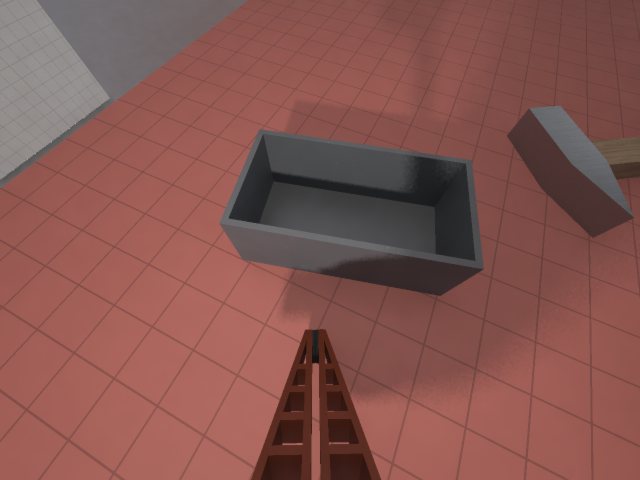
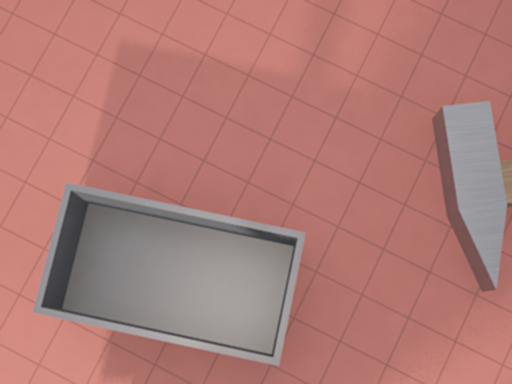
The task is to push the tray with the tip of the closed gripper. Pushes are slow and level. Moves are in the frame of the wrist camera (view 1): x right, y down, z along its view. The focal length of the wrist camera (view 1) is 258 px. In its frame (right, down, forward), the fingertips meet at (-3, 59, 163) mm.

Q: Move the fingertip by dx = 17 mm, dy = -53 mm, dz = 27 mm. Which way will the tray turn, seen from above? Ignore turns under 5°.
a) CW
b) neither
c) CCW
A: b

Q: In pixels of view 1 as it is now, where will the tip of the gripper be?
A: (339, 248)

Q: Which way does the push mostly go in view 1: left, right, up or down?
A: up

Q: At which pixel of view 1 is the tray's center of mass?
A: (349, 217)

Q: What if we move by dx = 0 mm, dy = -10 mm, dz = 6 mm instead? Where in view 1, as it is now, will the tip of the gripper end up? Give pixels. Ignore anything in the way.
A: (315, 314)

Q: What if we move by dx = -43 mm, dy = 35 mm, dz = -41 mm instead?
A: (223, 439)

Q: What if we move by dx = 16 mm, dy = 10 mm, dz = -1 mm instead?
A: (340, 350)

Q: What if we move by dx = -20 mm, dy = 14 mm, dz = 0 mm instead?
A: (283, 356)
